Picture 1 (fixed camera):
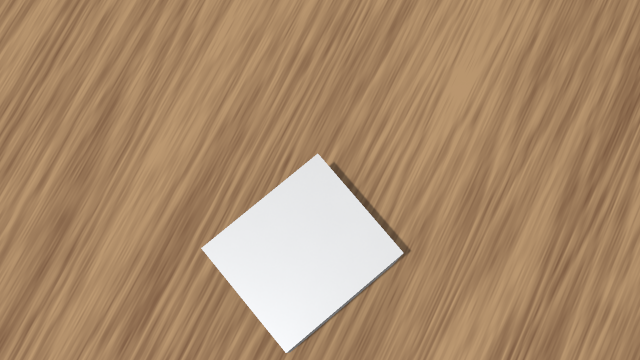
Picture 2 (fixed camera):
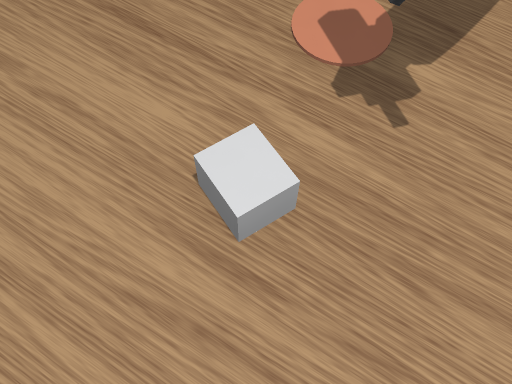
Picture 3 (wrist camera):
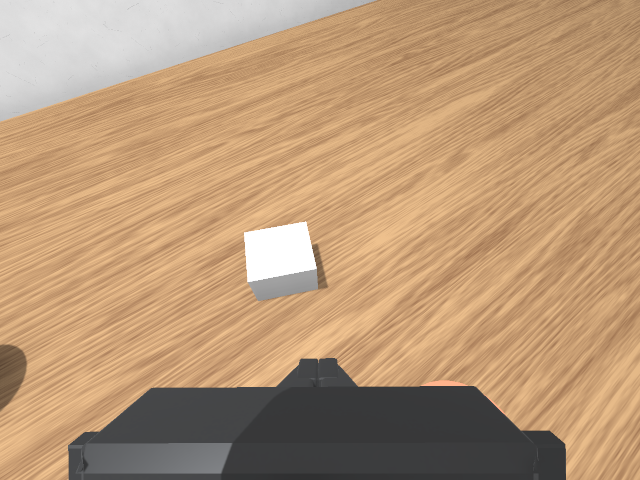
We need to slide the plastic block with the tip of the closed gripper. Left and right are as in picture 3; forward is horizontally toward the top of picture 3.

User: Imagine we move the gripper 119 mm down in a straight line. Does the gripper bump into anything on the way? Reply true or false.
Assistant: false
